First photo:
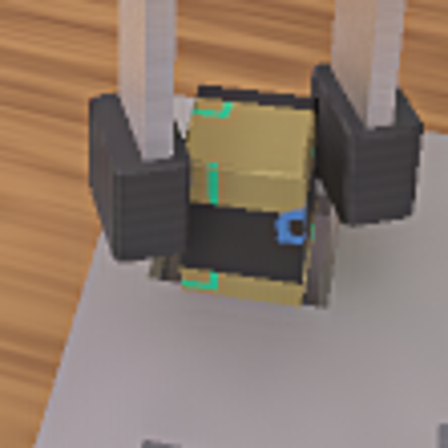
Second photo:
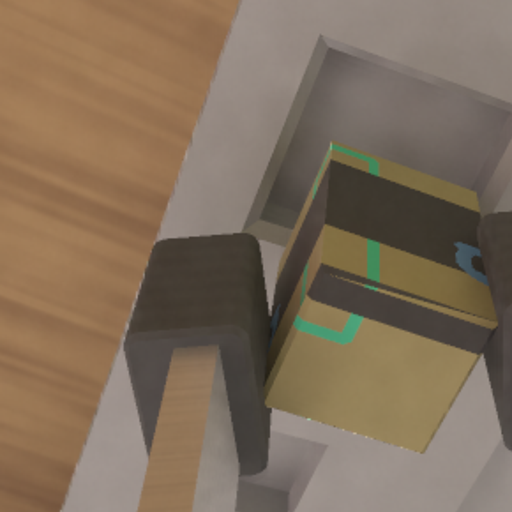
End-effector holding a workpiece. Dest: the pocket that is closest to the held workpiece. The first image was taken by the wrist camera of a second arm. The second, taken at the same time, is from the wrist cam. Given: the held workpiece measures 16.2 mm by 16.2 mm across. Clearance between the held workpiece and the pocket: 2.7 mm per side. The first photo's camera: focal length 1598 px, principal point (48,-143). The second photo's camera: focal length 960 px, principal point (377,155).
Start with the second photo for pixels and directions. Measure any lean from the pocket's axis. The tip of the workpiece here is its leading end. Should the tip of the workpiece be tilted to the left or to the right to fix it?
The tip should be tilted to the left.
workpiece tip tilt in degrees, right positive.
2
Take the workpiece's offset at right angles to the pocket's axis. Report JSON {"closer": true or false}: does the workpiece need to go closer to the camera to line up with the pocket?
{"closer": true}
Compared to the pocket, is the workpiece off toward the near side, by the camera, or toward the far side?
Toward the far side, 5.7 mm.
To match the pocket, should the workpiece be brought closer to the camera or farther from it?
Closer
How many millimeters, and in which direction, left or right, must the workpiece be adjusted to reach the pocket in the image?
1.8 mm, right
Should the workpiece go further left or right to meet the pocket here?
right
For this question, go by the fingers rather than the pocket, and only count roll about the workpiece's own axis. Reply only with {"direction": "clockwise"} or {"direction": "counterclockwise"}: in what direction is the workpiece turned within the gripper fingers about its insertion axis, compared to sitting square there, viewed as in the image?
{"direction": "clockwise"}
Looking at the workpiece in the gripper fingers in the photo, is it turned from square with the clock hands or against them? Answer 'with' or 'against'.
with
